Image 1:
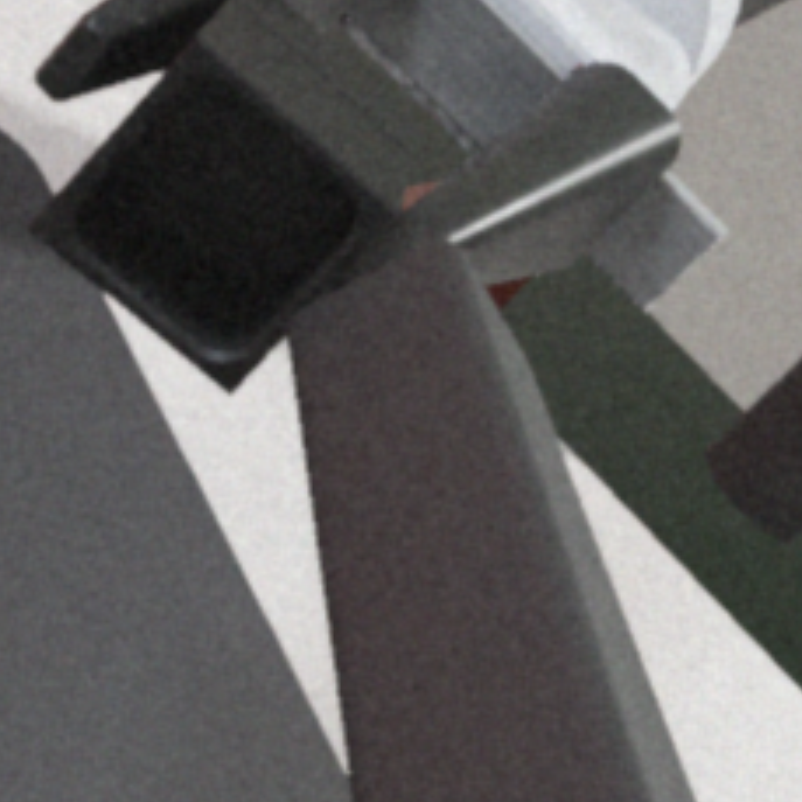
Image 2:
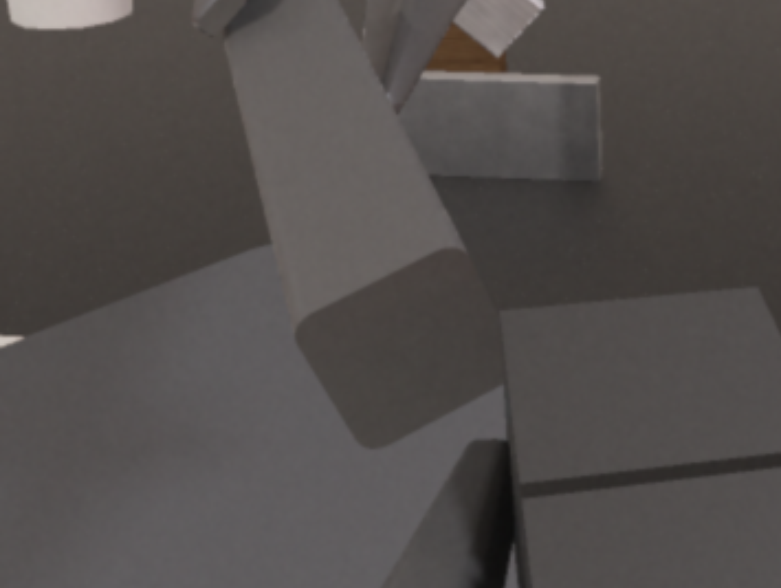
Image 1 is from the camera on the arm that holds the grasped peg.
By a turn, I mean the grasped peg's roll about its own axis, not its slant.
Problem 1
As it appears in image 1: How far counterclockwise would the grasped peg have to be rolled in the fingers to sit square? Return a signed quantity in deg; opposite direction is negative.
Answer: -26
